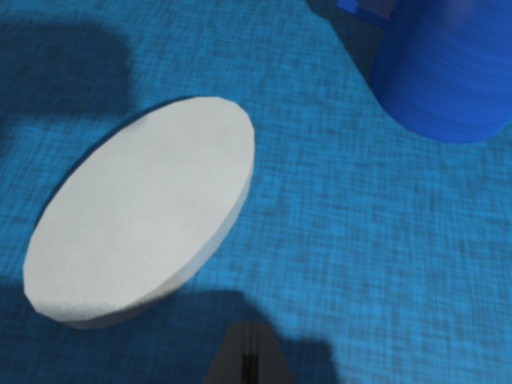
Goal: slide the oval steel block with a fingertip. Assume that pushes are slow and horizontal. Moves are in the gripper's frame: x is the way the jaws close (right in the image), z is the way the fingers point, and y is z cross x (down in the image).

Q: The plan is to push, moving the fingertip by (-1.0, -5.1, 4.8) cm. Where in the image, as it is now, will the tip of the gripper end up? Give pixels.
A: (232, 159)

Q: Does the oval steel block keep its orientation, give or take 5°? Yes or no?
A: No
